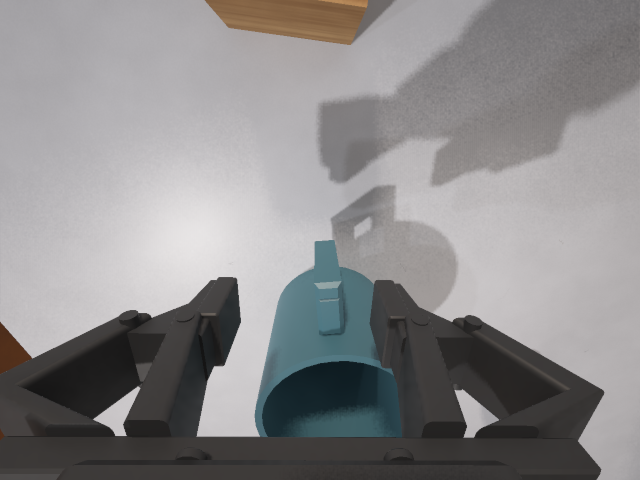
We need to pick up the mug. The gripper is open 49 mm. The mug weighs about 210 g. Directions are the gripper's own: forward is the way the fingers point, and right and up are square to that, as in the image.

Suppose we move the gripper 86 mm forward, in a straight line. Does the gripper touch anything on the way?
Yes
